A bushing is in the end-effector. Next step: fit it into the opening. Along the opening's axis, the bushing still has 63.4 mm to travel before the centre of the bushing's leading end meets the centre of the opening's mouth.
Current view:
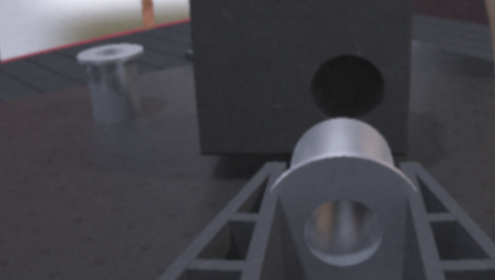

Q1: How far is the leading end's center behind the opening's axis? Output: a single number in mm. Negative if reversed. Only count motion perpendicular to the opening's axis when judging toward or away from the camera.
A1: -0.4
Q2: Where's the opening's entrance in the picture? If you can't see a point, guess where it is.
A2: (347, 91)
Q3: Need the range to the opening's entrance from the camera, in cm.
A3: 20.9 cm
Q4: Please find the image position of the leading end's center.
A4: (342, 165)
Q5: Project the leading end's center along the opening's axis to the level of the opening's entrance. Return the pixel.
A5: (341, 90)
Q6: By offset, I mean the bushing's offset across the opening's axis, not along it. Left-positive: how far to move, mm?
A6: -2.2 mm
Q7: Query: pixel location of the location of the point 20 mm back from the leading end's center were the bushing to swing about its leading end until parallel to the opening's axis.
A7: (342, 203)
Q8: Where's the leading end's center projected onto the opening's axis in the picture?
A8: (350, 166)
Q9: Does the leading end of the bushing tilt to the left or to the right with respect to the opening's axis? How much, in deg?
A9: 0°
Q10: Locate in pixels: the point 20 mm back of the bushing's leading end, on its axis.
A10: (342, 203)
